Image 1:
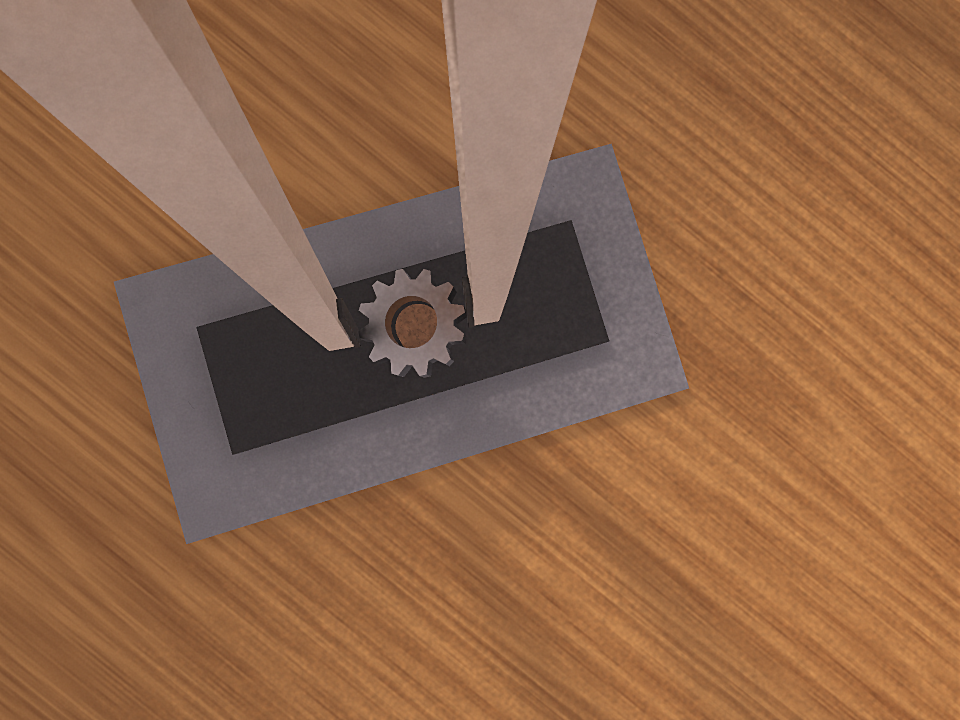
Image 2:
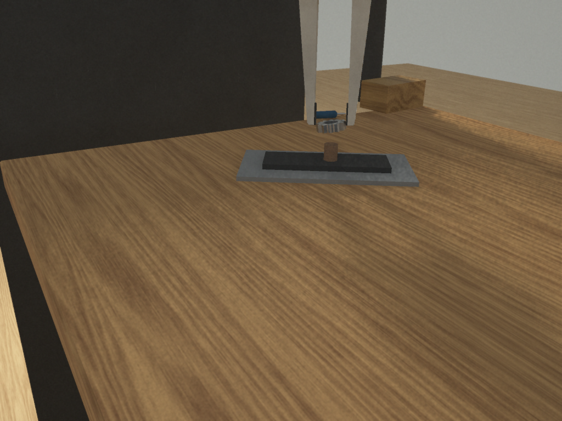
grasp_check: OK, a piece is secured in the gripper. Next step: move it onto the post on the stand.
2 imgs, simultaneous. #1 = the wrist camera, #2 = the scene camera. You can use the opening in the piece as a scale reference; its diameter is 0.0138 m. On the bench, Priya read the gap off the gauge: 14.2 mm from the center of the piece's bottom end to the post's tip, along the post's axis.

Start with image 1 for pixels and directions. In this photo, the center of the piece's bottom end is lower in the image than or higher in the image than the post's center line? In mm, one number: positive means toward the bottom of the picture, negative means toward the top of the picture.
1.5

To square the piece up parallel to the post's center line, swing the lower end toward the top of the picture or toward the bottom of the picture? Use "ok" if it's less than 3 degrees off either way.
ok

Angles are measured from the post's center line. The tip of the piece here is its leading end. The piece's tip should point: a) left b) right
a

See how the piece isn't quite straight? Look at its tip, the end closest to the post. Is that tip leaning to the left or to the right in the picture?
Right

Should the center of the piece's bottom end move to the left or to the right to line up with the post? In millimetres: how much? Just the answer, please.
0.3 mm right

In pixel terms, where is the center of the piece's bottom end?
(416, 325)

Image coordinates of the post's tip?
(418, 326)

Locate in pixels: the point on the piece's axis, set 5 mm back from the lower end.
(412, 323)

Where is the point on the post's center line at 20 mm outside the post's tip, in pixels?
(416, 317)

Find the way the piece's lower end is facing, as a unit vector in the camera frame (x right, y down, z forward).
[0.09, 0.09, 0.99]

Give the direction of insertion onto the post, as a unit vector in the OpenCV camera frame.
[-0.06, 0.07, 1.00]

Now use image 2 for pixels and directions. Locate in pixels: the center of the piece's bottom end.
(331, 130)

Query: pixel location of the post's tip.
(331, 144)

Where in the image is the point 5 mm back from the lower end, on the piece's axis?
(330, 124)

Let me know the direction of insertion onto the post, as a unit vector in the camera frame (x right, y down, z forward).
[-0.02, 0.92, 0.40]

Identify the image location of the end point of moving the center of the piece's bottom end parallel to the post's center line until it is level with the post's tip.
(330, 144)

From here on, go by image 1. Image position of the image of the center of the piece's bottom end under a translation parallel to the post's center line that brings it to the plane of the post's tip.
(417, 331)
